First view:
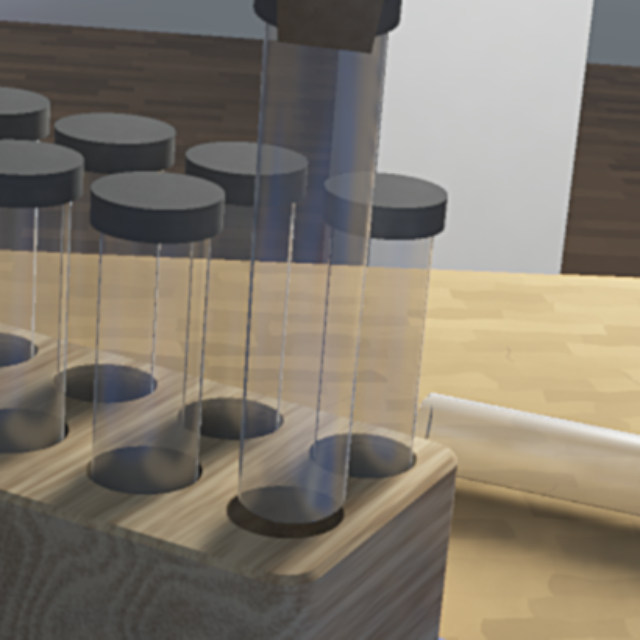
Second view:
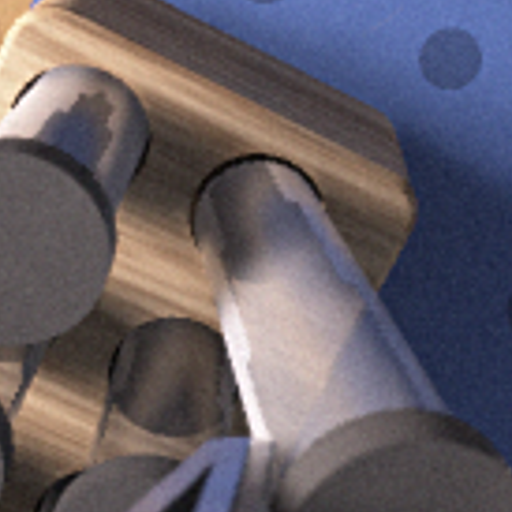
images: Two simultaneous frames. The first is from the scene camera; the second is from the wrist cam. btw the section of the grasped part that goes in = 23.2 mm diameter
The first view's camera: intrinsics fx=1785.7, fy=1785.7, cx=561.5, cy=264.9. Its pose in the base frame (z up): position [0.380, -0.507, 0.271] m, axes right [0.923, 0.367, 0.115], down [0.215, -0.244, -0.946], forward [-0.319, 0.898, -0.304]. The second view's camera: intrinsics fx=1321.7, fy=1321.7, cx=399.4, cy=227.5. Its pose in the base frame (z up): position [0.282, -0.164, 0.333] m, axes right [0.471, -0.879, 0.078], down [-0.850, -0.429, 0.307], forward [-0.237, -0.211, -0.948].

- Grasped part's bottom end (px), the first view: [291, 495]
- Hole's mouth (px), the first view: [285, 511]
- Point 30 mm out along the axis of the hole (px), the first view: [295, 384]
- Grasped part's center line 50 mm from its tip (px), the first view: [306, 293]
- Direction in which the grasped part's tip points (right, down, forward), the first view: [-0.13, 0.89, 0.45]
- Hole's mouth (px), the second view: [258, 219]
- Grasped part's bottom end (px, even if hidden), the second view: [257, 220]
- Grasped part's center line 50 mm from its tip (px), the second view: [301, 319]
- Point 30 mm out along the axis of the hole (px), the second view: [253, 274]
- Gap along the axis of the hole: 3.9 mm
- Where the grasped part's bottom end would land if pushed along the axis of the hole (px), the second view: [257, 214]
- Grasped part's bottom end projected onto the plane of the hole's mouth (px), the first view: [290, 511]
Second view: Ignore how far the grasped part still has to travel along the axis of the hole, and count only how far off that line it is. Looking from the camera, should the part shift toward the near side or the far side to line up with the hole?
Far side
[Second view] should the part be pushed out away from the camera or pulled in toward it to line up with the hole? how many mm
pushed out away from the camera, 1.0 mm
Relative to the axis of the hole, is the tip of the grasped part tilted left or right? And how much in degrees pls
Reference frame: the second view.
Left, 8.9°
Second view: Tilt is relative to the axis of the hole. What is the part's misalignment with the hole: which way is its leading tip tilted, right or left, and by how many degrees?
Left, 8.9 degrees
